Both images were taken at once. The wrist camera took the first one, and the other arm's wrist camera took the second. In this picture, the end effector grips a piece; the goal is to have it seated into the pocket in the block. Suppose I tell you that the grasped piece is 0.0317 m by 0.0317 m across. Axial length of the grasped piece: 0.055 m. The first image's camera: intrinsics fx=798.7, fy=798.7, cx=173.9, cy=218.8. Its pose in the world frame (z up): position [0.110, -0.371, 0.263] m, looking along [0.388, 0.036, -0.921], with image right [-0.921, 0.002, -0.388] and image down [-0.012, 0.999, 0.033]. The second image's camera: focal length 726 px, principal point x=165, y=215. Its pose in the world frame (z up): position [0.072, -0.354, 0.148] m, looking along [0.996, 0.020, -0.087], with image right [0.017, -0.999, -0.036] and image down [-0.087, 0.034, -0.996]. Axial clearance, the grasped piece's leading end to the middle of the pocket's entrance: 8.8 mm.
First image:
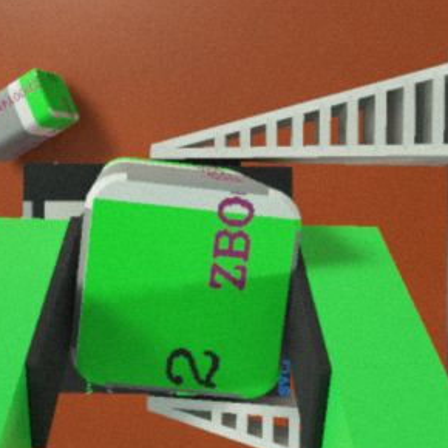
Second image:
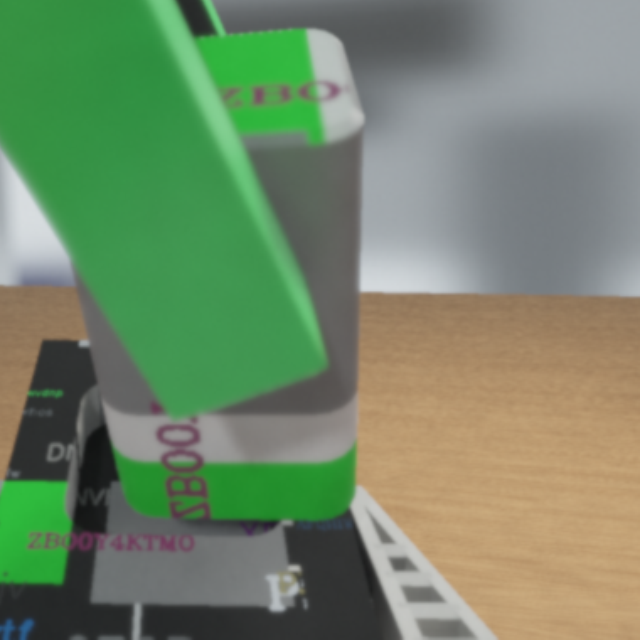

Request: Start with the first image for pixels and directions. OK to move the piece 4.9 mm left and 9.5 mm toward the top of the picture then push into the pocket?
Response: No. That move goes the wrong way. Swing the piece's rear end 3° left and 7° toward the top of the picture, pivoting on its tip. Turn it 5° counterclockwise, as seen from its rear end. Shift the piece 4.9 mm left and 9.5 mm toward the bottom of the picture. Then slide it straight in.
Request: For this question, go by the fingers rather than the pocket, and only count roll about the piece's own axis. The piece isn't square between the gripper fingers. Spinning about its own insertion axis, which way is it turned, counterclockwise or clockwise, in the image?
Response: clockwise
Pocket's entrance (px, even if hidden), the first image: x=146, y=277
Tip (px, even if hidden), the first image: x=168, y=236
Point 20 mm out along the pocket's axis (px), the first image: x=142, y=284
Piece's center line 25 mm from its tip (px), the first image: x=174, y=255
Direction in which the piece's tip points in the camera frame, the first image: [-0.06, -0.12, 0.99]
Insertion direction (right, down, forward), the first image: [0.00, 0.01, 1.00]
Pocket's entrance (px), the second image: x=175, y=448
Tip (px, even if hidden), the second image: x=239, y=429
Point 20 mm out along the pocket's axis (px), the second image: x=176, y=349
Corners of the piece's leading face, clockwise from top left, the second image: x=153, y=362, x=332, y=359, x=352, y=518, x=126, y=515
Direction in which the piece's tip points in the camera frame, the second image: [0.12, 0.85, 0.51]
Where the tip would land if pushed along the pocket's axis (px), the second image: x=236, y=472
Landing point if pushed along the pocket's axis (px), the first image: x=168, y=235
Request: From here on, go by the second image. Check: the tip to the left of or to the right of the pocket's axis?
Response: Right
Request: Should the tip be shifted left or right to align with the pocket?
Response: Left
